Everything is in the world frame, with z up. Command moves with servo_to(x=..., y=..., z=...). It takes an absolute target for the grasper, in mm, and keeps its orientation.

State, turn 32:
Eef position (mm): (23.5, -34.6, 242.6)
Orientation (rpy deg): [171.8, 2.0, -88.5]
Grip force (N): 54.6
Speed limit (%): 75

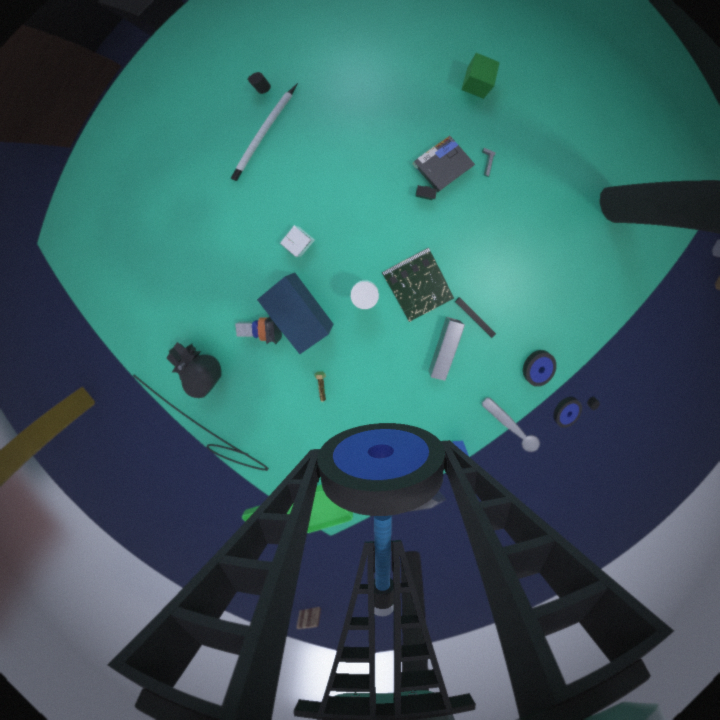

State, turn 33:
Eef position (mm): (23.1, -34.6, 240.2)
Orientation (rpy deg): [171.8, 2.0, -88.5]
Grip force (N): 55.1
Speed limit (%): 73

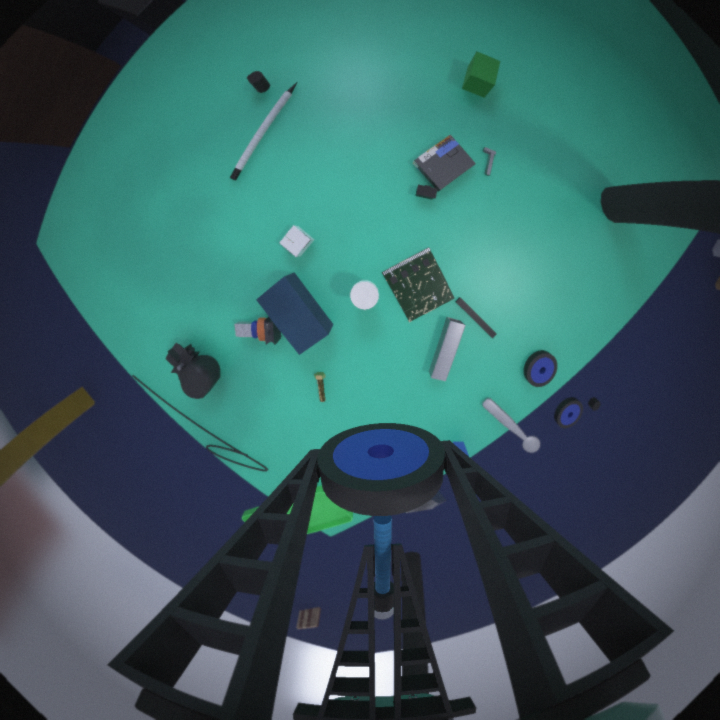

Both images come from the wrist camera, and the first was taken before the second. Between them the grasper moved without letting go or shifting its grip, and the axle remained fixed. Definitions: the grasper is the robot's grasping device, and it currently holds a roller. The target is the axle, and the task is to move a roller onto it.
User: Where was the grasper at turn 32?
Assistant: (23.5, -34.6, 242.6)
